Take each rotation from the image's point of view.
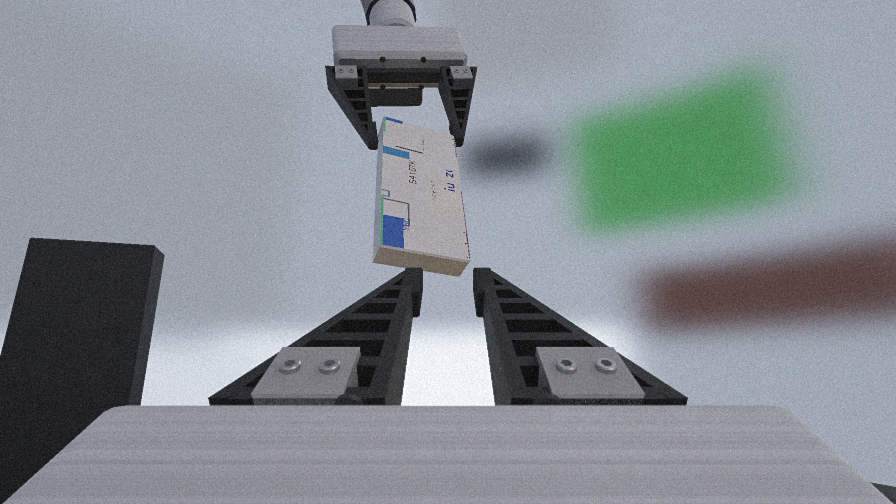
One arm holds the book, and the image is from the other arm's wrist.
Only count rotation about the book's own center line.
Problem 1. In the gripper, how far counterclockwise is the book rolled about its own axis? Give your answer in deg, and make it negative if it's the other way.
-15.0
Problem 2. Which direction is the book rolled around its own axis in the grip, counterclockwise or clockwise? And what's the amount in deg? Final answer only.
Clockwise, 15.0 degrees
